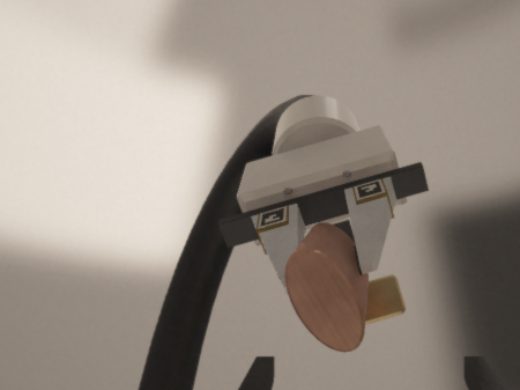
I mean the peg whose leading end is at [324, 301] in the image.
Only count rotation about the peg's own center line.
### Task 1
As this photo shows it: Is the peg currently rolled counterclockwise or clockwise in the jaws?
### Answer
counterclockwise
